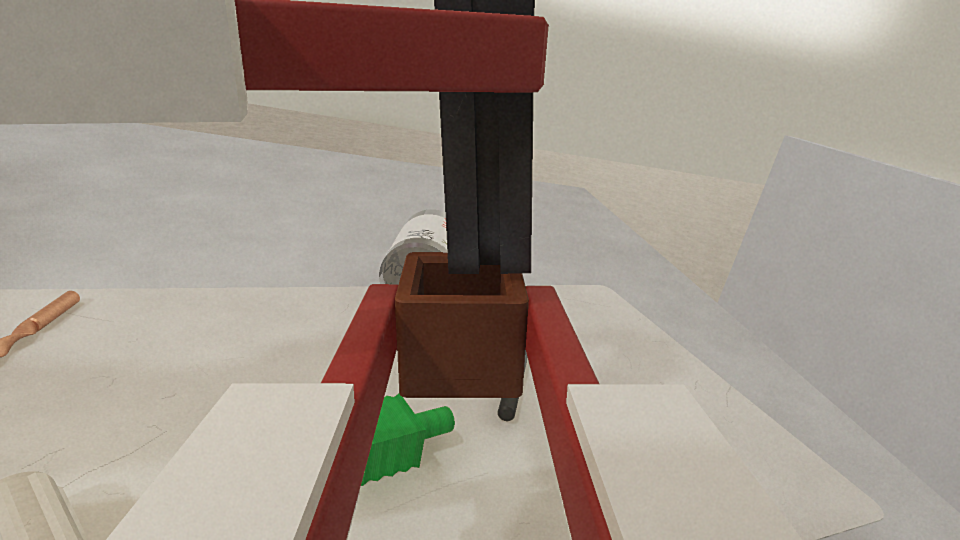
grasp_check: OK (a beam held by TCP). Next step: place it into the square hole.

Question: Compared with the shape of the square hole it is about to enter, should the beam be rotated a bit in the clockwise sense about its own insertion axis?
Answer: No
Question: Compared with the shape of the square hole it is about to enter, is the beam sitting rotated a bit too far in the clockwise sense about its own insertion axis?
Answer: Yes
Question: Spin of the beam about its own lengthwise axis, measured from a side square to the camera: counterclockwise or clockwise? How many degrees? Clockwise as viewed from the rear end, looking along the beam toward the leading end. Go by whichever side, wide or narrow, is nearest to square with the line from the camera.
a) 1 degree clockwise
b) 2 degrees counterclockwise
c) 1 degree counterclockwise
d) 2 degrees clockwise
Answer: d
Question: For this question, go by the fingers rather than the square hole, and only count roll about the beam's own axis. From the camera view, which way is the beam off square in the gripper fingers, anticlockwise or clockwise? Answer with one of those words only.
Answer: clockwise
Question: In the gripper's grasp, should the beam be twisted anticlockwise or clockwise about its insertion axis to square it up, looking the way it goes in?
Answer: Anticlockwise
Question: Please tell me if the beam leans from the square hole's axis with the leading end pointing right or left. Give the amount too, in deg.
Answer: Right, 3 degrees
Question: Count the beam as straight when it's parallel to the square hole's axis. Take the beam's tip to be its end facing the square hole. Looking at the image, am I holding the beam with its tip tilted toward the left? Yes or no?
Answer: No
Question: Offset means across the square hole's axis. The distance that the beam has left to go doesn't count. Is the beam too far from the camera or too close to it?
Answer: Too far from the camera, by 5.0 mm.
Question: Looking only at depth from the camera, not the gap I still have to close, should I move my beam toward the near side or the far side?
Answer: Toward the near side.
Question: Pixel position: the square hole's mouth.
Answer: (462,274)
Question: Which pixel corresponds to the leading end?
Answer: (491,258)
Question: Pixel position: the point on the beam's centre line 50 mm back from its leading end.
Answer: (487,49)
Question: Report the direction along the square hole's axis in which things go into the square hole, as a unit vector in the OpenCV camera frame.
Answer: [-0.02, 0.92, 0.40]
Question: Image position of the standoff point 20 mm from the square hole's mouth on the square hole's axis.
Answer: (463,197)
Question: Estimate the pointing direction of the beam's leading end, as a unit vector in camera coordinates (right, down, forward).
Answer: [0.03, 0.92, 0.39]
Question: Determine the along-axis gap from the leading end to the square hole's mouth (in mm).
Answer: 2.5 mm
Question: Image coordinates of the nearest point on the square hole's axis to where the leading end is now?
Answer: (462,265)
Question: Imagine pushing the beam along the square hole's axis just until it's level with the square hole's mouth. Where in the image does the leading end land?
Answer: (490,267)
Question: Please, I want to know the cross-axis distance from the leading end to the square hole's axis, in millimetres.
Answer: 8.8 mm
